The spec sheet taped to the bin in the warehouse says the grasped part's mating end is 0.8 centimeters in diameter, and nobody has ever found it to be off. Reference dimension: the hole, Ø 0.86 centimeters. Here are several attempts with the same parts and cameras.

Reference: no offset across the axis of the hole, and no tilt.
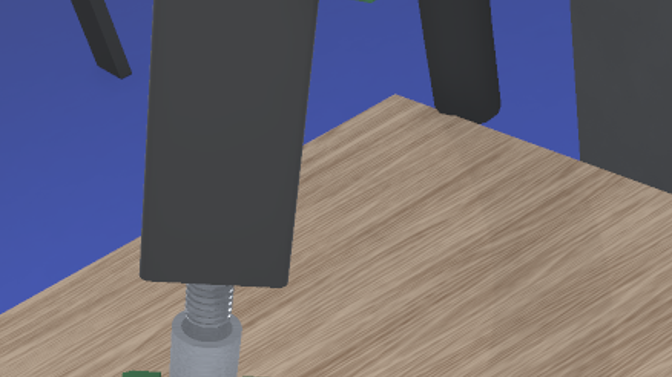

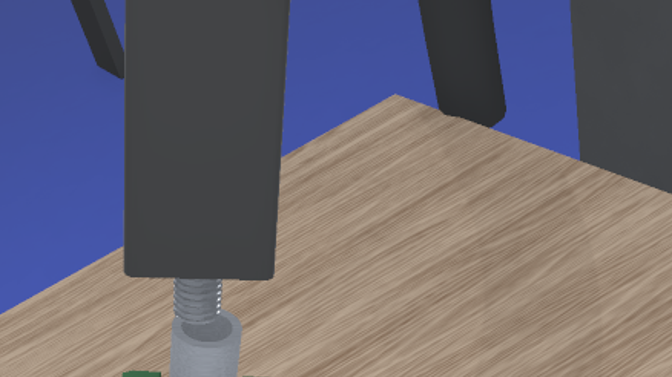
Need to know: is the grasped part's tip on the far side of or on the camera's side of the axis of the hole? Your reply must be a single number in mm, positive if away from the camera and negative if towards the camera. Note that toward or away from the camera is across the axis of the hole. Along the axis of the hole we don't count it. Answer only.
-0.9
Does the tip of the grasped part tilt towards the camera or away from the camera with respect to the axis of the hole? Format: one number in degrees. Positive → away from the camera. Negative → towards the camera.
-1
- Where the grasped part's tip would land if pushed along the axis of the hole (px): (195, 328)

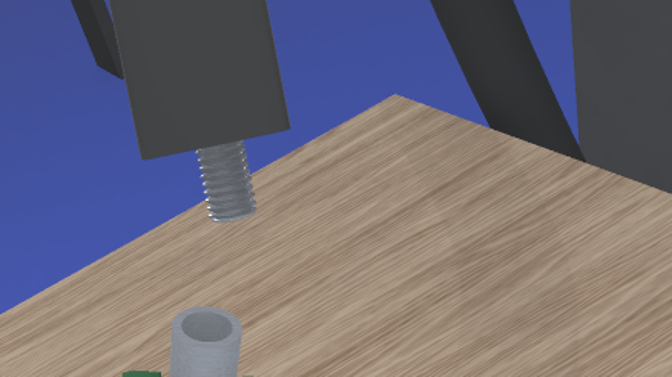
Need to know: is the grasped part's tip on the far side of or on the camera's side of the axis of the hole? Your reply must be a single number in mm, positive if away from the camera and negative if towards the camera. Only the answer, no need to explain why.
6.1
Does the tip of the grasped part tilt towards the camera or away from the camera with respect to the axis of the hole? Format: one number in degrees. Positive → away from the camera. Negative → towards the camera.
-14
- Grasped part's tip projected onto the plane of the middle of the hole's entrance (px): (225, 307)
